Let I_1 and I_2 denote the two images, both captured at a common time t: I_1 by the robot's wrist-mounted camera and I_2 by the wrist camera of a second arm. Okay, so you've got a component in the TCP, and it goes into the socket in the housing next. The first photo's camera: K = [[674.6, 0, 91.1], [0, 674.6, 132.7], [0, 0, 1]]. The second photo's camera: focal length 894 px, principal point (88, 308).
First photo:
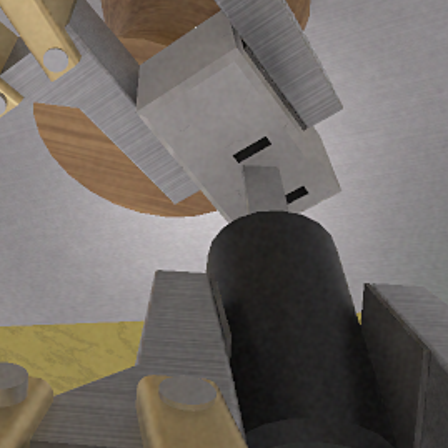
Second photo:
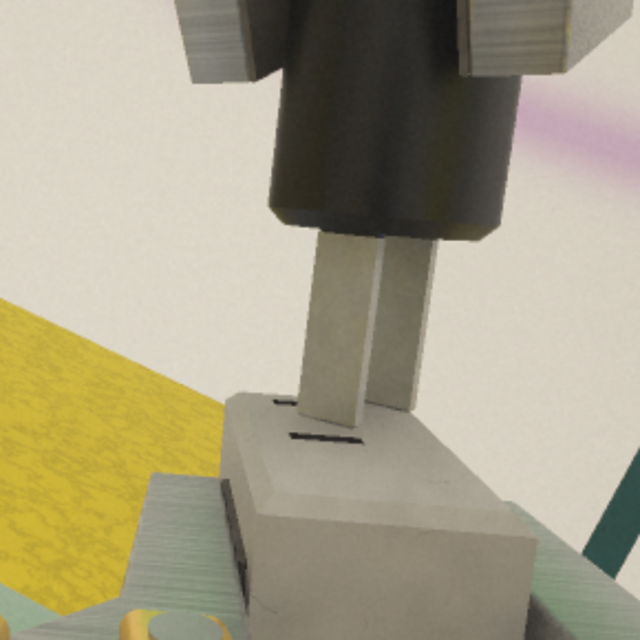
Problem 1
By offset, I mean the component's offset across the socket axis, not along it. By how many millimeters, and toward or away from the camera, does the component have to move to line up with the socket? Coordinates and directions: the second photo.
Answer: 3.3 mm toward the camera.
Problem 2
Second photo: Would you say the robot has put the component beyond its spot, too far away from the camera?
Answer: Yes
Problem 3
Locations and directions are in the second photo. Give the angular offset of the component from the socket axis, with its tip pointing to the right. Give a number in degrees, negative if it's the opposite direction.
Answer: -1.3
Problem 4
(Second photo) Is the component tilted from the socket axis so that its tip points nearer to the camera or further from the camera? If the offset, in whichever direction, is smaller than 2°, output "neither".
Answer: neither
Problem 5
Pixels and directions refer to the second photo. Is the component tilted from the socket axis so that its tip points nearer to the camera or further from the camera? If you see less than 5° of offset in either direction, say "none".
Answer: none
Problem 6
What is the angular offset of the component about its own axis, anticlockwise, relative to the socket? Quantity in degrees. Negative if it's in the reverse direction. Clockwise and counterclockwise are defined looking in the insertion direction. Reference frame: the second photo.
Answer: -38.5
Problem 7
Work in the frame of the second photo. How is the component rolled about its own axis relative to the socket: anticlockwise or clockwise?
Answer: clockwise
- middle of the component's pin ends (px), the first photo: (255, 196)
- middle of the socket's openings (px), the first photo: (271, 174)
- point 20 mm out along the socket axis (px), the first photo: (288, 244)
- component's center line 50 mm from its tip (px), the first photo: (297, 444)
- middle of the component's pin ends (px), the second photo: (357, 413)
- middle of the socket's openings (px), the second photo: (314, 420)
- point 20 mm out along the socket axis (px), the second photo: (334, 224)
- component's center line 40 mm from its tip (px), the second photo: (408, 18)
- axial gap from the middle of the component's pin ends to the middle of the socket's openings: 0.4 mm
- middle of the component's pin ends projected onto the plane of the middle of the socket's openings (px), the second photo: (356, 417)
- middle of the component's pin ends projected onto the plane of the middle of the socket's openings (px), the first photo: (255, 195)
